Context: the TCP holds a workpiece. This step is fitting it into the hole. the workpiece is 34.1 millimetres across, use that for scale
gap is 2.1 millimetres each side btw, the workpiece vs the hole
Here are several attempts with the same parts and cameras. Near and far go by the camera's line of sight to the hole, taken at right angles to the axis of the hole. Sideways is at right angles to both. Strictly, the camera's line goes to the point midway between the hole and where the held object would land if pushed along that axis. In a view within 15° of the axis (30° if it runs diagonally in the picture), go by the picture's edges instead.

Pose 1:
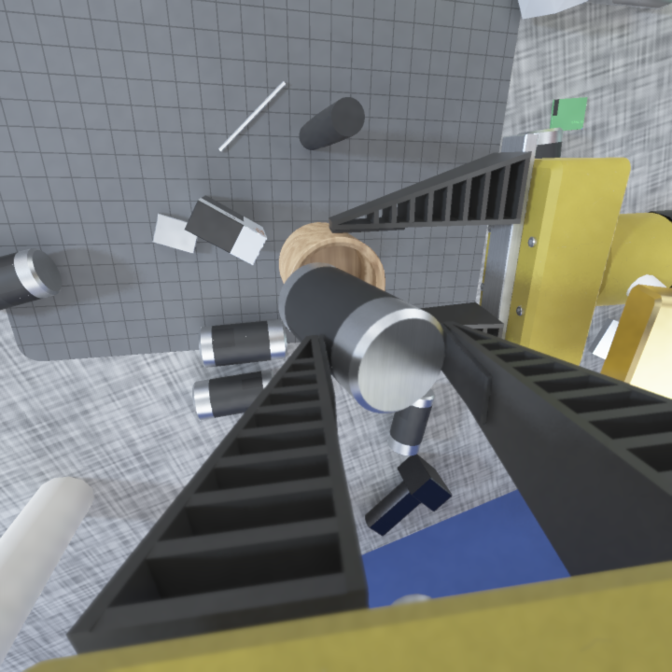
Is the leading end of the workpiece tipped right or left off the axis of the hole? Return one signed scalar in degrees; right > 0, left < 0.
-12
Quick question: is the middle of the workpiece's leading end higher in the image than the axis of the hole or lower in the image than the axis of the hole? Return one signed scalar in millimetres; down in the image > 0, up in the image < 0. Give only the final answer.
1.8
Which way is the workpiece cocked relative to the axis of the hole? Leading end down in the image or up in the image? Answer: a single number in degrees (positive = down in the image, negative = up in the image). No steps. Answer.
1

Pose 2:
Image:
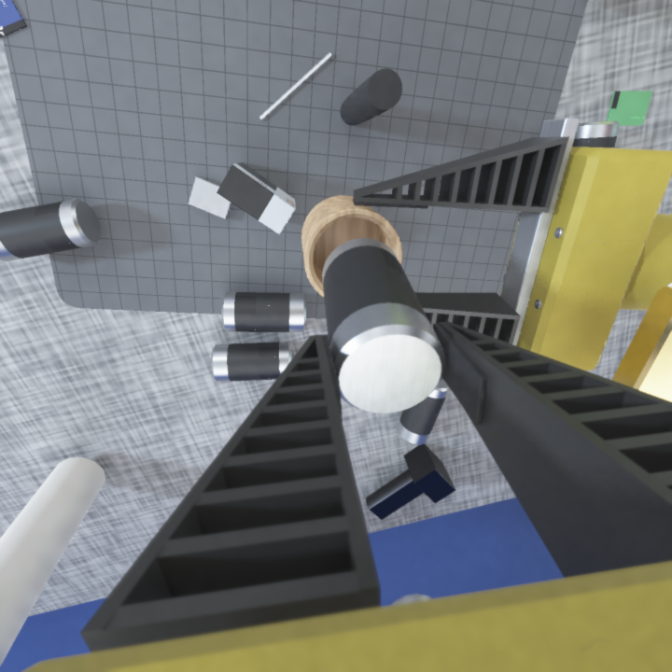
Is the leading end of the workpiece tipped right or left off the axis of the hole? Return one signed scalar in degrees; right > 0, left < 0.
5
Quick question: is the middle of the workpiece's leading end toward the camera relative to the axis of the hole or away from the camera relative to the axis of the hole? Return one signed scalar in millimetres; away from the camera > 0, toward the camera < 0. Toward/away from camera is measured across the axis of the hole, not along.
2.1
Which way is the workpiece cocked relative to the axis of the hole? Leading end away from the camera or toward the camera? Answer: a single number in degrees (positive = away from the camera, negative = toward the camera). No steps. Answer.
-6

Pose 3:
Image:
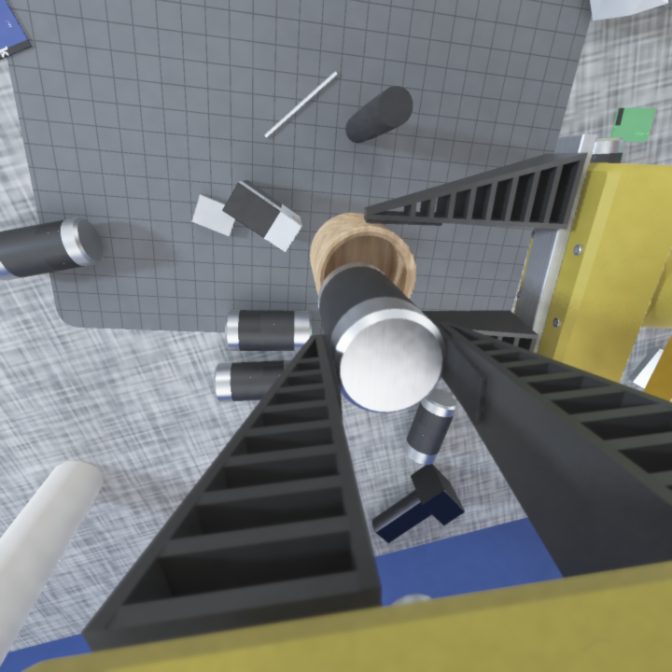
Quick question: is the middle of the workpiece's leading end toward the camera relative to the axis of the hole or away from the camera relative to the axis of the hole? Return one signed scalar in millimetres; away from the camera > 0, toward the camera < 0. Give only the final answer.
4.2
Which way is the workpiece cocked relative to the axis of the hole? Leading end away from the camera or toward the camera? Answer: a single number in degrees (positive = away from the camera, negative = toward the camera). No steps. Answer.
2

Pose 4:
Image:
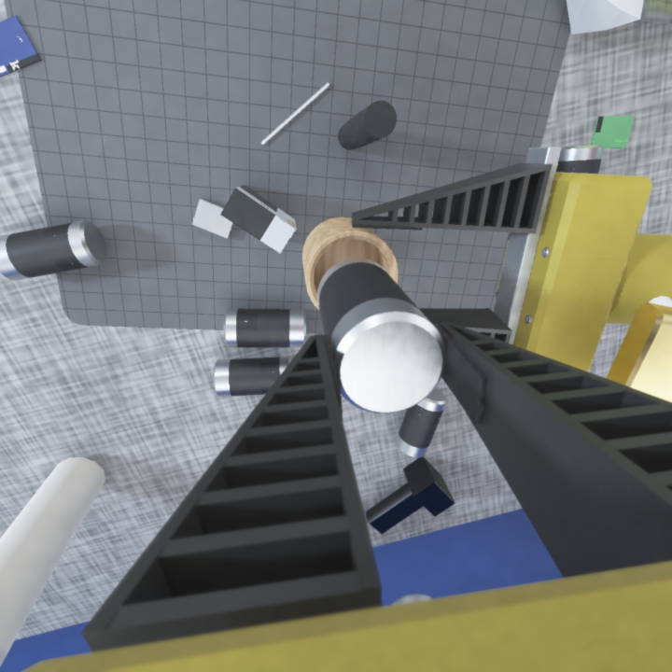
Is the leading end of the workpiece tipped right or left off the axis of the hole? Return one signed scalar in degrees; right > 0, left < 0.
0
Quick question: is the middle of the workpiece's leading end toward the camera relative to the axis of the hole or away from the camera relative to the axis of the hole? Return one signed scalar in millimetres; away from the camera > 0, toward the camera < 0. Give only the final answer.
0.3
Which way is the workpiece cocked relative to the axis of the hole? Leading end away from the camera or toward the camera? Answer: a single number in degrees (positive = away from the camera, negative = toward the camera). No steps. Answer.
0

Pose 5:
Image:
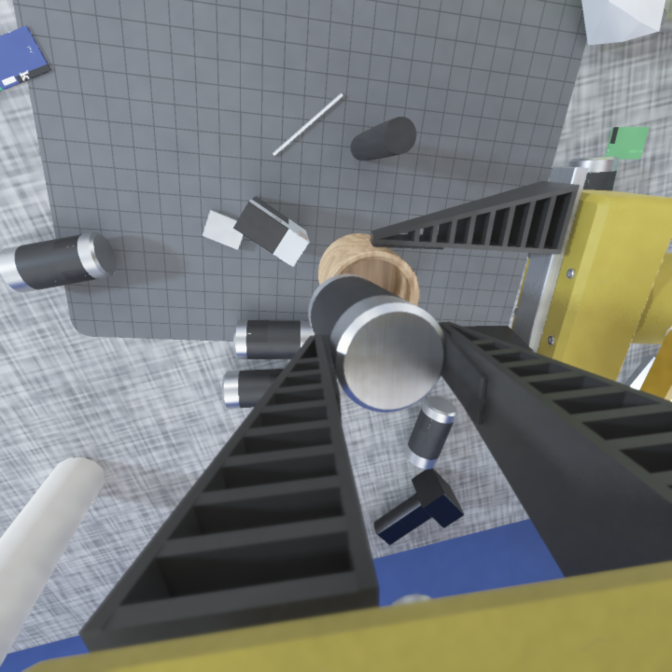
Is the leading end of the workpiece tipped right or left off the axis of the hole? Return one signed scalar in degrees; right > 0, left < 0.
-7
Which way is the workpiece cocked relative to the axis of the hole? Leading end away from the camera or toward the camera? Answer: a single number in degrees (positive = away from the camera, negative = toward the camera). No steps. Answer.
5

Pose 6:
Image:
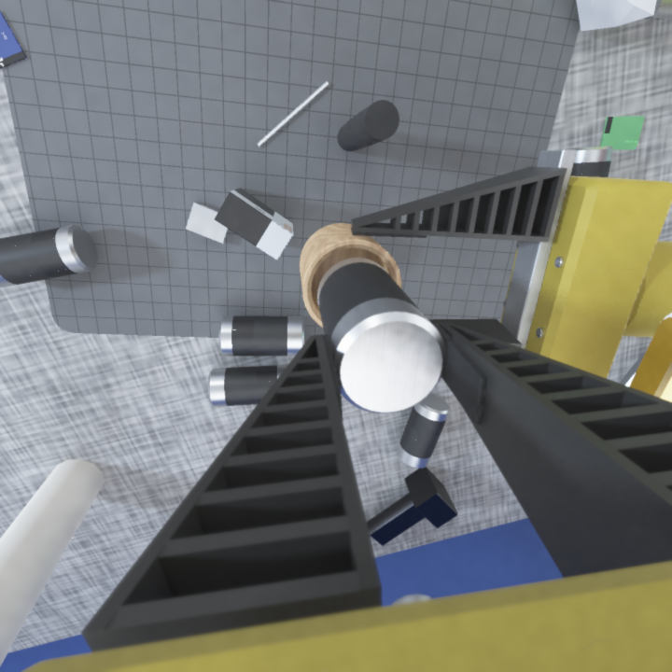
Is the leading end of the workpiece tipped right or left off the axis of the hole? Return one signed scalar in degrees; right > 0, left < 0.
0
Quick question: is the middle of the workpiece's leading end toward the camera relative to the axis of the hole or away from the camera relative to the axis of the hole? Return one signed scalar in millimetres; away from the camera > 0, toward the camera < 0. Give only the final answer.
0.0
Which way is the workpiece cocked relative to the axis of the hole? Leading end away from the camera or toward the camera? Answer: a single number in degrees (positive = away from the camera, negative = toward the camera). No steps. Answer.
0

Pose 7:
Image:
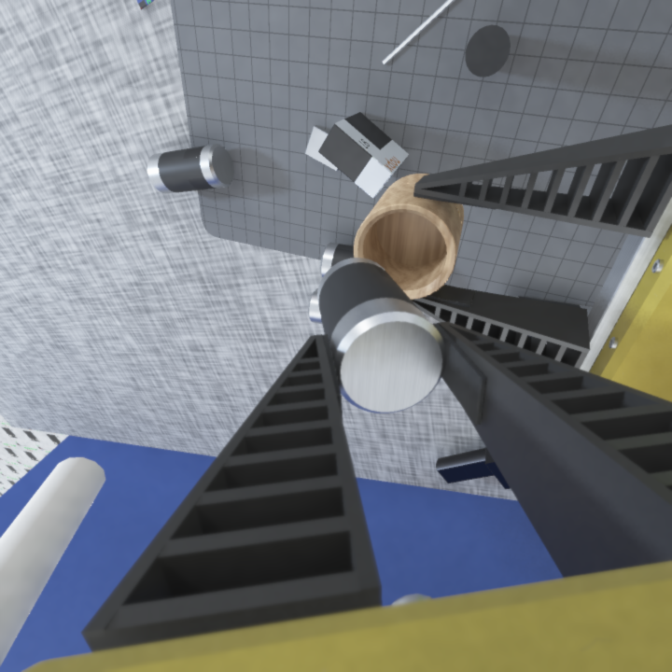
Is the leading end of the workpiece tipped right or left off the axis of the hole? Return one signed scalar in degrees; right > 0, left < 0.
-18
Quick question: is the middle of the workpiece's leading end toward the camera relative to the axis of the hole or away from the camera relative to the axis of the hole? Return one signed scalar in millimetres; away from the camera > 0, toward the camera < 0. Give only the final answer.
18.2
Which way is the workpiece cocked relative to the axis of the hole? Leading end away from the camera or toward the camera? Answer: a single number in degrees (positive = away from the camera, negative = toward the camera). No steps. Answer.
22

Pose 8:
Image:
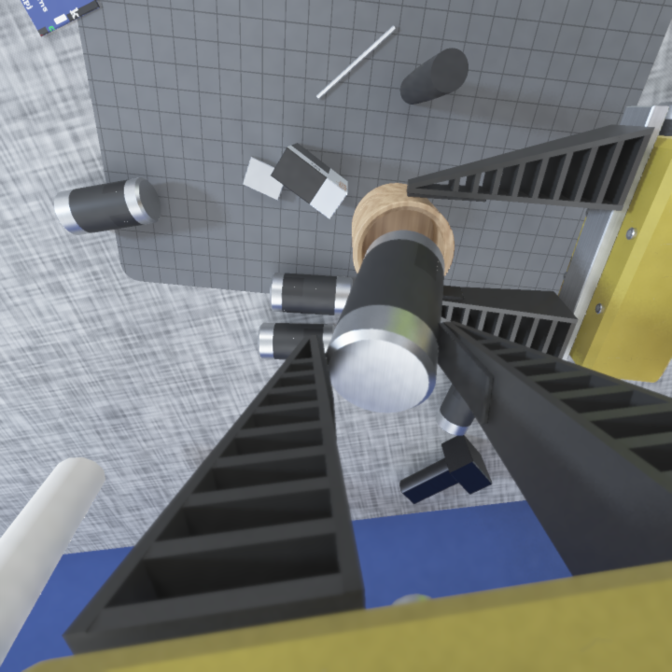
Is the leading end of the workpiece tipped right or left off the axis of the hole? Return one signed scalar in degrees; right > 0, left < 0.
16
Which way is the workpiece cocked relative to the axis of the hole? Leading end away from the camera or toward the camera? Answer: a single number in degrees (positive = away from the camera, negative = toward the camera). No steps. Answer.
-3
